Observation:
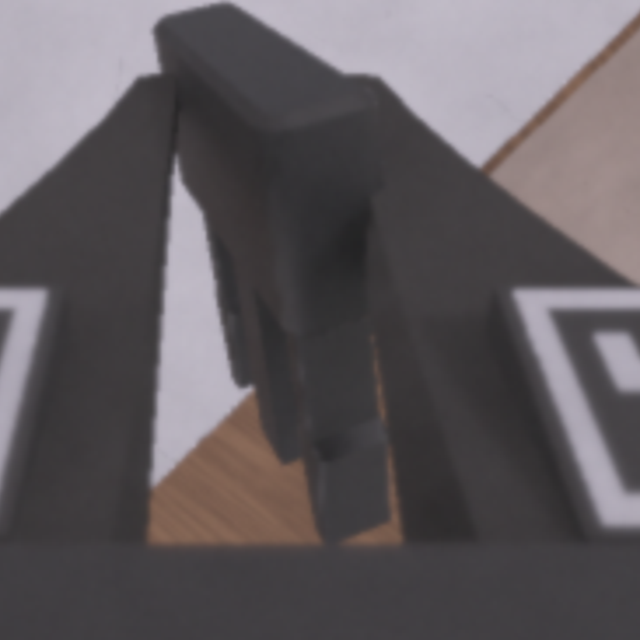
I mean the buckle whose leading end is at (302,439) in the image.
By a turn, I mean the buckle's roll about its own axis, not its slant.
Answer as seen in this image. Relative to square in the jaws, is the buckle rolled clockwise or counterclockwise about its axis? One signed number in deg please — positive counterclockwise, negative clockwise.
19

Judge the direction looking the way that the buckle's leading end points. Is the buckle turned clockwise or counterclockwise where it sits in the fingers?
Counterclockwise

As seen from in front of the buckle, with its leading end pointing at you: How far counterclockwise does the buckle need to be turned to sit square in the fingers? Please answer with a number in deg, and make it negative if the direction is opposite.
19

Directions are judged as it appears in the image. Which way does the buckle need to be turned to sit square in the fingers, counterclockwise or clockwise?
Clockwise
